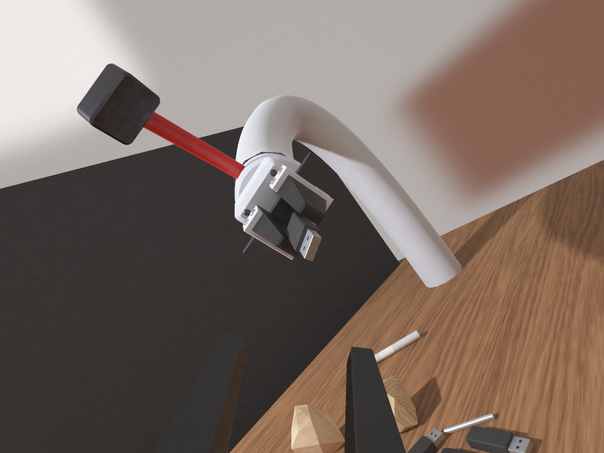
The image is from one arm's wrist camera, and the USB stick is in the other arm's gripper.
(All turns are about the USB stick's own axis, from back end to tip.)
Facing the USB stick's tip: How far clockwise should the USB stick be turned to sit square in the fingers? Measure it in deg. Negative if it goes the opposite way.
14.2

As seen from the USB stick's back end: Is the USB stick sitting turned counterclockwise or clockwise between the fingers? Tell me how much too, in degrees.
clockwise, 14.2 degrees
